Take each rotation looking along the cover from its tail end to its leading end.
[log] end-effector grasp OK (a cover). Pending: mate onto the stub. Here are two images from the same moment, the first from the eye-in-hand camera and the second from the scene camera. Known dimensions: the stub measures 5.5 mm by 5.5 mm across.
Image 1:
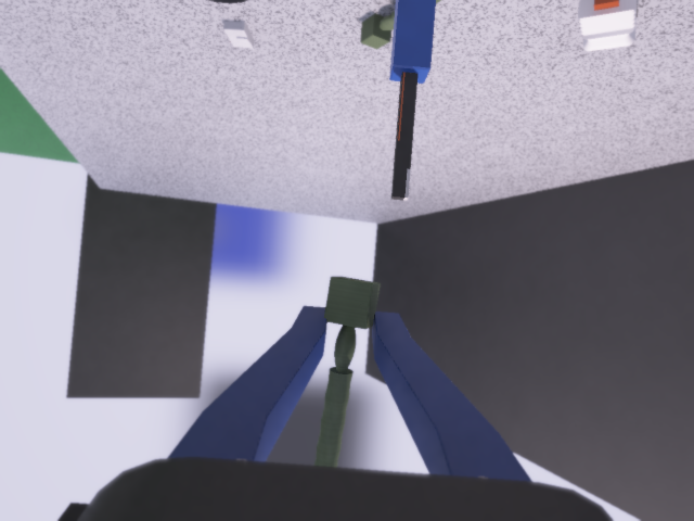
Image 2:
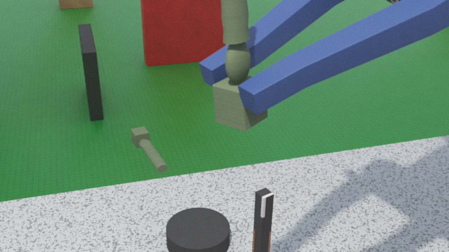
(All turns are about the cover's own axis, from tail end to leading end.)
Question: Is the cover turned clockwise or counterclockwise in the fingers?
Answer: counterclockwise
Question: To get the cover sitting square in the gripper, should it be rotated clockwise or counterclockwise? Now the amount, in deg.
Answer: clockwise, 14 deg
